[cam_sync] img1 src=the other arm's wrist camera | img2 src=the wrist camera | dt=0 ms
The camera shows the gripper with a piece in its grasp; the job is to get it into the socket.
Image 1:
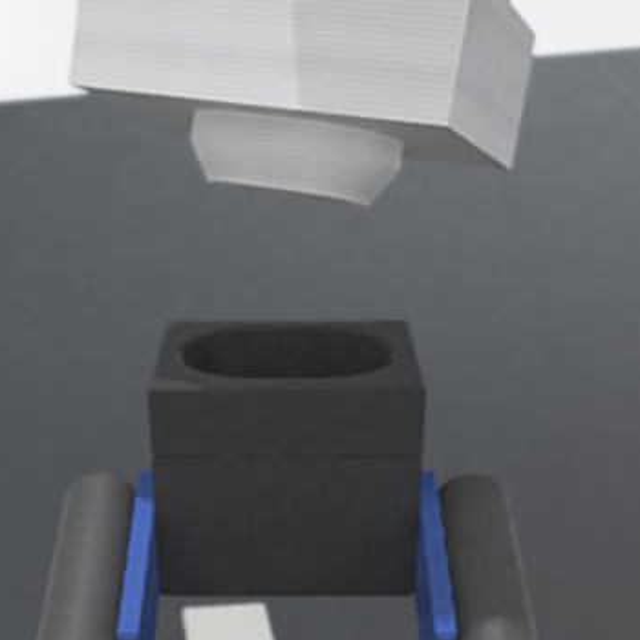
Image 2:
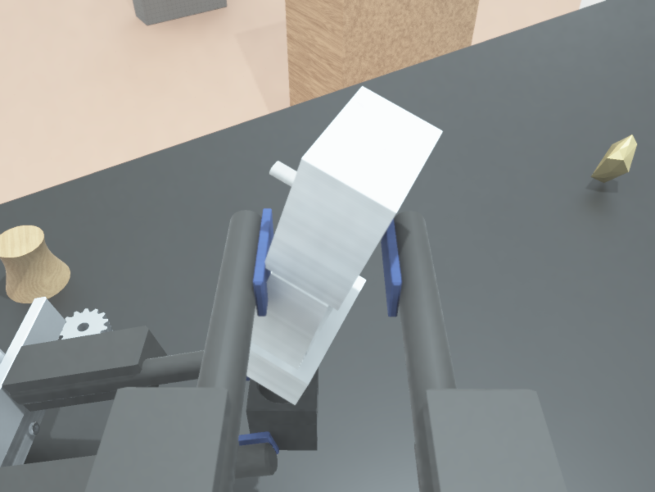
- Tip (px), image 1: [287, 194]
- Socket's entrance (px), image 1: [286, 350]
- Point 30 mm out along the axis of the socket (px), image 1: [286, 42]
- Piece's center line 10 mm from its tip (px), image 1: [303, 89]
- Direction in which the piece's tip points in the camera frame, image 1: [-0.16, 0.97, 0.20]
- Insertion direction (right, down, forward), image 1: [0.00, 0.88, 0.48]
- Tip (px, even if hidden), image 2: [282, 338]
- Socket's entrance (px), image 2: [284, 371]
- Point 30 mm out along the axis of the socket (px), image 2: [278, 305]
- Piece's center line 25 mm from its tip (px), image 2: [305, 292]
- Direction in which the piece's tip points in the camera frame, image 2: [-0.29, 0.59, 0.75]
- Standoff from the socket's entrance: 15.9 mm
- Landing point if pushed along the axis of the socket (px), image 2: [285, 371]
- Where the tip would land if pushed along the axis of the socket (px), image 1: [287, 349]

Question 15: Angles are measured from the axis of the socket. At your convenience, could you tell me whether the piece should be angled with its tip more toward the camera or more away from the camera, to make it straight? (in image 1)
Away

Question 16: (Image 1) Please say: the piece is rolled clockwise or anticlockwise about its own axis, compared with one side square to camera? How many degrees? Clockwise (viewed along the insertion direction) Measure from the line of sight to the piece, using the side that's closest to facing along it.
23° clockwise

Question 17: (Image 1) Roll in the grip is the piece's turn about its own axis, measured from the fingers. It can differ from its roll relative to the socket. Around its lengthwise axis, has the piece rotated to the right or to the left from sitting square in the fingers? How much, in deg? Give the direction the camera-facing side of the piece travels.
26° left

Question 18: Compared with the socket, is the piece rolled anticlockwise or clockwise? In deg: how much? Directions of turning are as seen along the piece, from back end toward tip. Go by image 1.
24° clockwise

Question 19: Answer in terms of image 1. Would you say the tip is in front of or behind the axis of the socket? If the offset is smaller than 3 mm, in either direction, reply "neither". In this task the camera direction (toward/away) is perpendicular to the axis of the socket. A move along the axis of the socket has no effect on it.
neither

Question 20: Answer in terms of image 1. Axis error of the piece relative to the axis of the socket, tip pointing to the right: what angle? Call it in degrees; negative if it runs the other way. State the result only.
-9

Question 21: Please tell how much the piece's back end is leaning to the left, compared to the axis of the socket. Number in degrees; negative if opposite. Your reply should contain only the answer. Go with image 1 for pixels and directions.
-9
